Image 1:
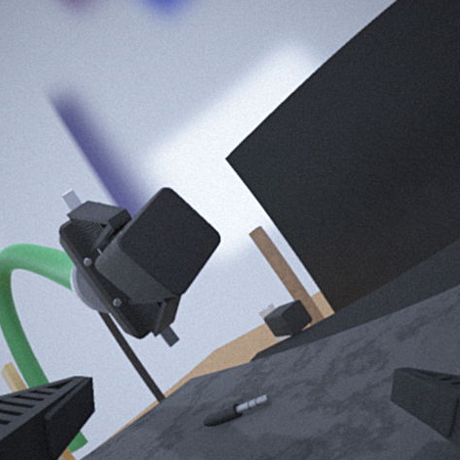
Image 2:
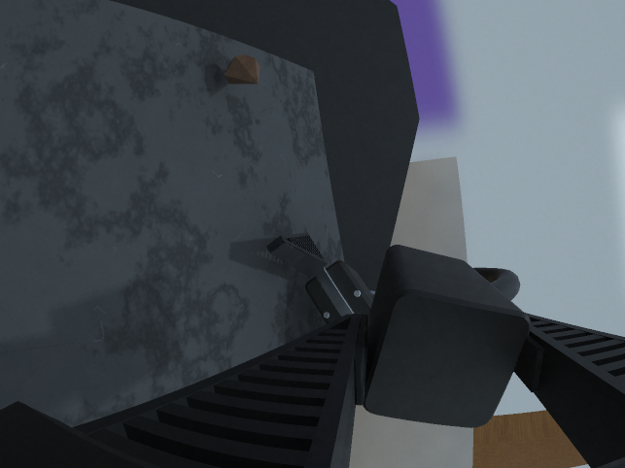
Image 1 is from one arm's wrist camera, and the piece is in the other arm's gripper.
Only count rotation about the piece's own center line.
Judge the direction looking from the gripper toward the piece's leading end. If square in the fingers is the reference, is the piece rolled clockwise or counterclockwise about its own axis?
Clockwise
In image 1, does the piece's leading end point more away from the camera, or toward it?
Toward
